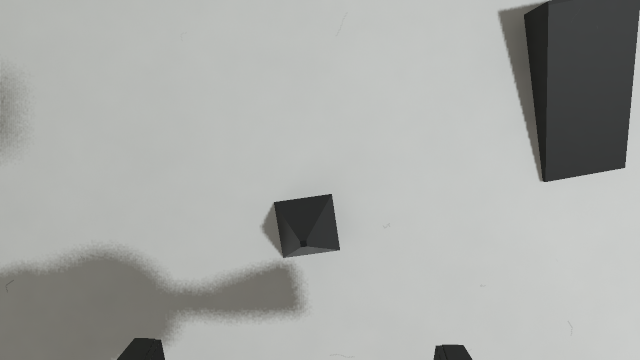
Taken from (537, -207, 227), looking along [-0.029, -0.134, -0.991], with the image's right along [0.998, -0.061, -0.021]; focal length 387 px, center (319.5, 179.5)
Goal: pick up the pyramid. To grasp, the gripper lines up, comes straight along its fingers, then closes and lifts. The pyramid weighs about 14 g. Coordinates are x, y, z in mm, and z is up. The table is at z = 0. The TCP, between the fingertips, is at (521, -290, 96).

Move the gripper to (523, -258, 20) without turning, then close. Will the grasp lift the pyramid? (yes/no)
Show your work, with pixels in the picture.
Open fingertips: (219, 221) and (398, 224)
Their height above the table: 20 mm
Way in: clear.
The fingers overlap it by 17 mm from their tips.
Width at the pads: 18 mm
Once gripped, the pads press on it about 25° from head-on.
Weight: about 14 g
Center of mass: (306, 230)
The pads can hold that.
Answer: yes
